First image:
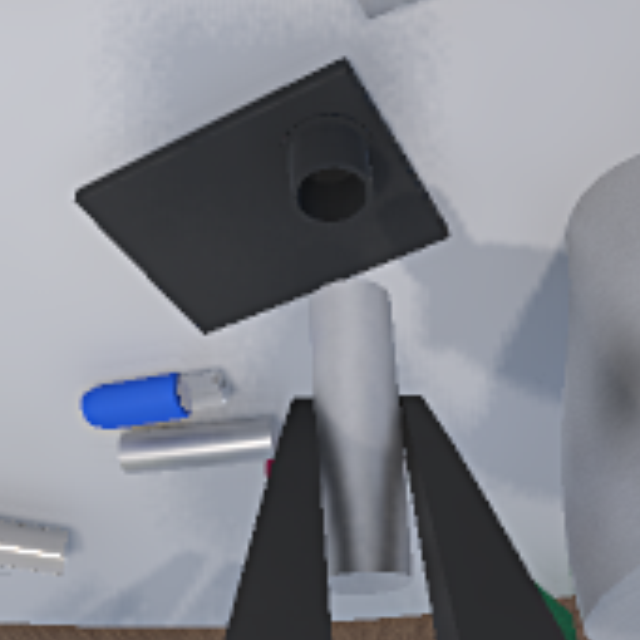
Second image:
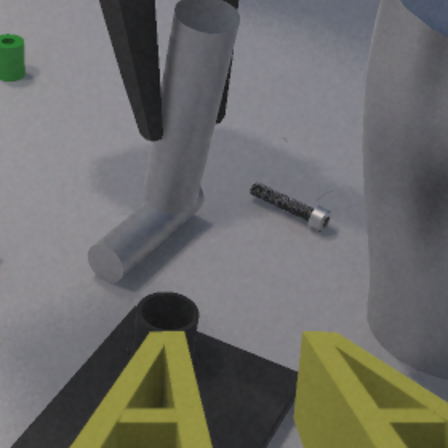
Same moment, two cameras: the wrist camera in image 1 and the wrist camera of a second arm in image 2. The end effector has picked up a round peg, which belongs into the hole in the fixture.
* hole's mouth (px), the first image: (331, 195)
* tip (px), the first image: (350, 302)
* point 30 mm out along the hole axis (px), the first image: (339, 286)
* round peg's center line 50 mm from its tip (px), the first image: (363, 541)
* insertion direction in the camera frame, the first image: [-0.01, -0.66, 0.75]
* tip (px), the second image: (170, 194)
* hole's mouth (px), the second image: (167, 311)
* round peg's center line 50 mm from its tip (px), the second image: (201, 43)
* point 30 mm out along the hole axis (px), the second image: (175, 236)
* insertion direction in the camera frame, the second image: [-0.03, 0.70, 0.72]
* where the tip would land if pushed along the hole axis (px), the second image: (160, 299)
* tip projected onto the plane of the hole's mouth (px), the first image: (337, 175)

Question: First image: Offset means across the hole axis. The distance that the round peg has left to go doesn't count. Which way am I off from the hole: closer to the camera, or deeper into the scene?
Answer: Closer to the camera.

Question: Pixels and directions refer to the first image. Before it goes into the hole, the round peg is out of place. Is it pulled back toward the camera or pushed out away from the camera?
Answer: Pulled back

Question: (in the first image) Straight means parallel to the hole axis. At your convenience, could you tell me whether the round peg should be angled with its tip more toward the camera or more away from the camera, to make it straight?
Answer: Away

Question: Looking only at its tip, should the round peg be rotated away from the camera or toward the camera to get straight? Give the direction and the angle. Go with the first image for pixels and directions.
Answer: Away from the camera, 9°

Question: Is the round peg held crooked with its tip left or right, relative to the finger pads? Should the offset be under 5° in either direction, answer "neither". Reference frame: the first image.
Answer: neither

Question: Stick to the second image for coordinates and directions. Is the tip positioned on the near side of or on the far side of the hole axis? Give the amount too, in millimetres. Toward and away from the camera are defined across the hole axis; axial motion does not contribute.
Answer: far side, 6 mm

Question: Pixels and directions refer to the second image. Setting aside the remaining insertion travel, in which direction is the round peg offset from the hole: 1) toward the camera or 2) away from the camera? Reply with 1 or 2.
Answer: 2

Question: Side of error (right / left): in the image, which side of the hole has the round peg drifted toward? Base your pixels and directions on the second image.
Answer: Left

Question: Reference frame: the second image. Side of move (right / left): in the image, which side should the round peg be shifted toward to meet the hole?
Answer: Right
